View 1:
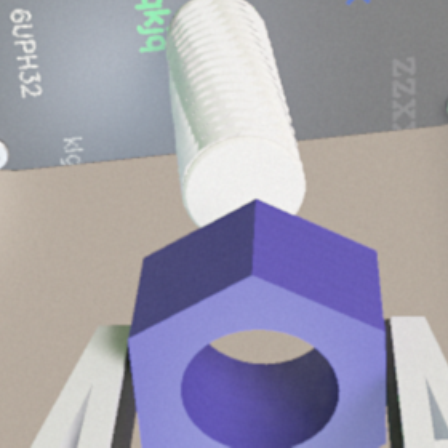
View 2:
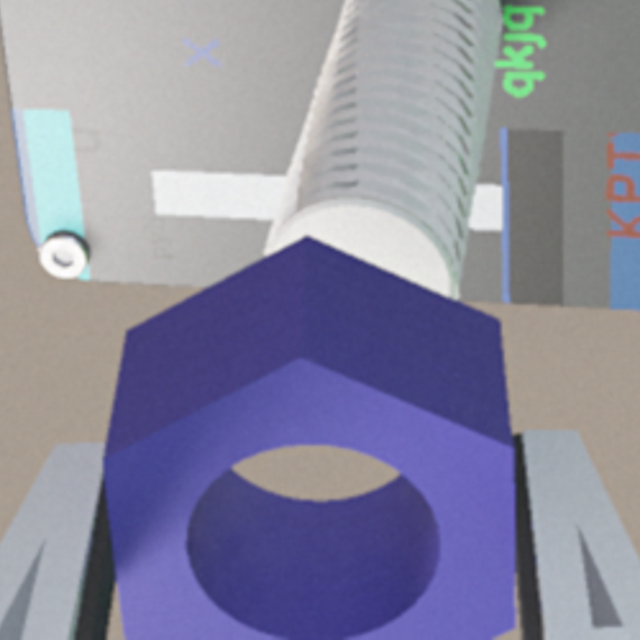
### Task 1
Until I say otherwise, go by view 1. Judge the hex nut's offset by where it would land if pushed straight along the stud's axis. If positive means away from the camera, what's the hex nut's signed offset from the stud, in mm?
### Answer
+3.6 mm

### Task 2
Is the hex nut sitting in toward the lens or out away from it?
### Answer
out

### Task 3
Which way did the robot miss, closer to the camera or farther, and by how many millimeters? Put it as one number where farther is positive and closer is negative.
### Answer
+3.6 mm

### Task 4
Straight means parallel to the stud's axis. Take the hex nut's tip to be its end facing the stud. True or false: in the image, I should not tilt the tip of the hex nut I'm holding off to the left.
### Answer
False

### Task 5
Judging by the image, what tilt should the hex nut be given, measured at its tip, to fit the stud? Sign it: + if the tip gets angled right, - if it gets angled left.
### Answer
-8.0°
